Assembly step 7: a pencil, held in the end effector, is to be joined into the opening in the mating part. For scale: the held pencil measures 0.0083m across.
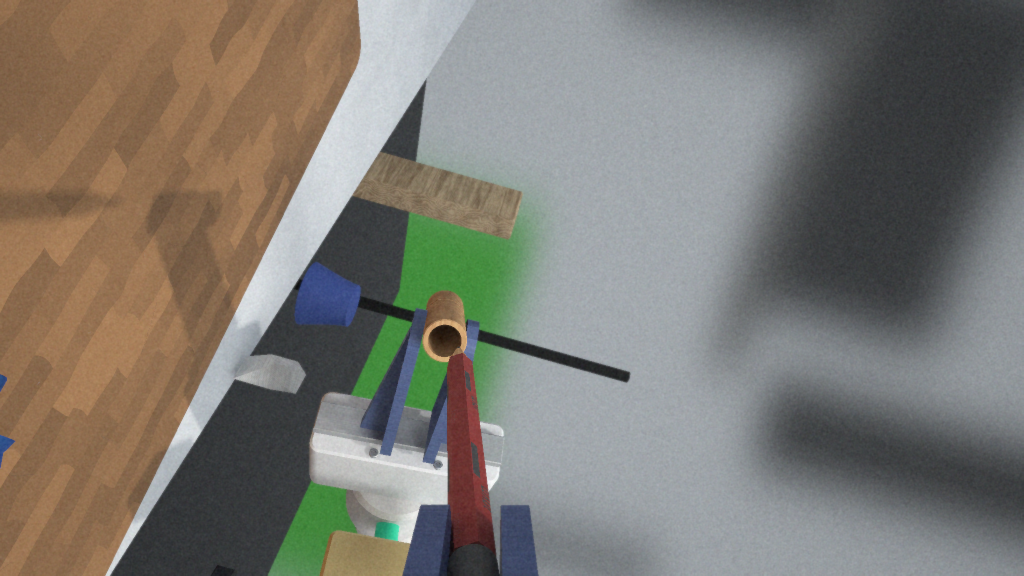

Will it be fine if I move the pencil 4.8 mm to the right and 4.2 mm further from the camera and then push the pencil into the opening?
Not yet. That move goes the wrong way. Shift the pencil 4.8 mm to the left and 4.2 mm further from the camera. Then guide it straight in.
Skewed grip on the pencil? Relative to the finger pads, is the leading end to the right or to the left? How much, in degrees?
Left, 4°
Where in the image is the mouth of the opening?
(444, 340)
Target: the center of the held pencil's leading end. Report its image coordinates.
(458, 347)
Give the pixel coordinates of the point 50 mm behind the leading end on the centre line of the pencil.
(461, 398)
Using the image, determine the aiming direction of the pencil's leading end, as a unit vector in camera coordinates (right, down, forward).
[-0.09, -0.20, 0.98]
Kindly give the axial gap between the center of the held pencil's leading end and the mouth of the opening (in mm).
23.9 mm
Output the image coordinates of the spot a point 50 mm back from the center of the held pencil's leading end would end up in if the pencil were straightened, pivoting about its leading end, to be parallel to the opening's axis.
(461, 398)
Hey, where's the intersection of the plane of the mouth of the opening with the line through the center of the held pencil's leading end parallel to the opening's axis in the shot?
(457, 329)
